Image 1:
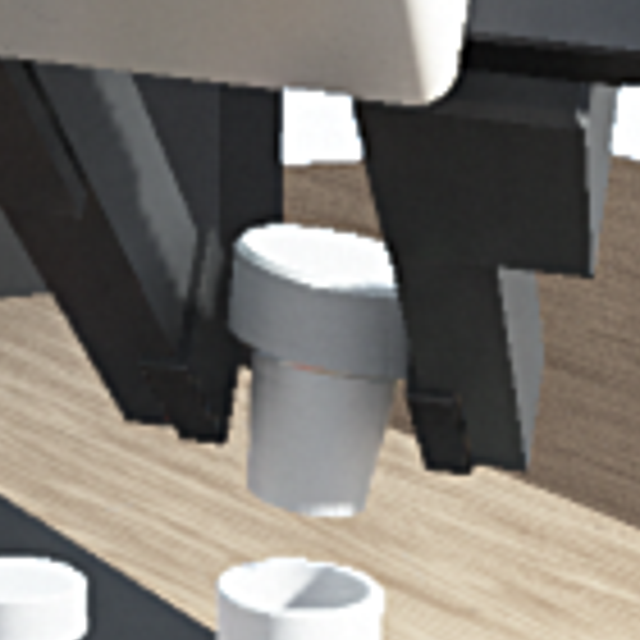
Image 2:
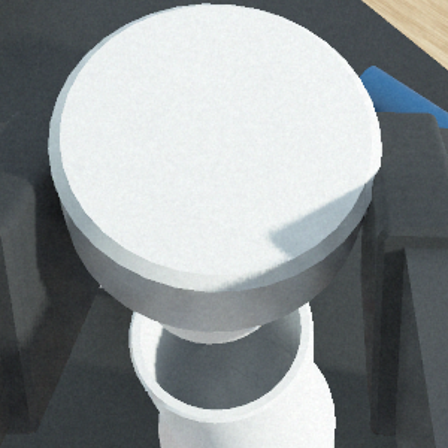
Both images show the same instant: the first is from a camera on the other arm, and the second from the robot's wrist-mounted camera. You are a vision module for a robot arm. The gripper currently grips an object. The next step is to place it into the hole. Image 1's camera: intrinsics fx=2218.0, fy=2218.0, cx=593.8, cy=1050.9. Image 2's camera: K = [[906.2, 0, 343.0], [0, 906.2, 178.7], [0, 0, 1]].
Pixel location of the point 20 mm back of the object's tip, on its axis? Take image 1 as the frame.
[328, 351]
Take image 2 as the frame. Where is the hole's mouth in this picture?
[221, 329]
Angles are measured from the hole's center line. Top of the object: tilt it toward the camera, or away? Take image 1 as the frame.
Away
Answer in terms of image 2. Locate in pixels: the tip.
[212, 273]
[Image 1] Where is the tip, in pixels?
[306, 494]
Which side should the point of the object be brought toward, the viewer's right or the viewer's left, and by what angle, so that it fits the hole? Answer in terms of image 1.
The viewer's right, 7°
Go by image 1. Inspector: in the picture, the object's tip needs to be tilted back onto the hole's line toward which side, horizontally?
Right
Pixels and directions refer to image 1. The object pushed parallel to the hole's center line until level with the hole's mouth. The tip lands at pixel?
[303, 580]
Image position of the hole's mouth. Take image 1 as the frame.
[299, 586]
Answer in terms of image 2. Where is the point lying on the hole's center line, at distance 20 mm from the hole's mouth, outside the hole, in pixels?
[203, 267]
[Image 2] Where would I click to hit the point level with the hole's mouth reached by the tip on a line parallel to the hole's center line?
[222, 310]
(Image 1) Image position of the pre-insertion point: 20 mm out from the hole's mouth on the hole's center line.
[303, 444]
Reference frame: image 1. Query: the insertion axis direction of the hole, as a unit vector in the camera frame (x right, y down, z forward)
[-0.10, 0.86, 0.51]
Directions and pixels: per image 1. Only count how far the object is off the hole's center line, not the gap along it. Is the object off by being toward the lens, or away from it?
Away from the lens, 2.4 mm.
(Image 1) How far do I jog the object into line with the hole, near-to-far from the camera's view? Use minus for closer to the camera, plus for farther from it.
-2.4 mm
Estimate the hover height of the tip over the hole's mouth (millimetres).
12.4 mm
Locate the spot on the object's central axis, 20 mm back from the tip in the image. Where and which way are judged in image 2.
[216, 196]
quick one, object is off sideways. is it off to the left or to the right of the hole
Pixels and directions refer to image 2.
to the right
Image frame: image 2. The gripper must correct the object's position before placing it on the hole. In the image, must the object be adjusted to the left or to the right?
To the left
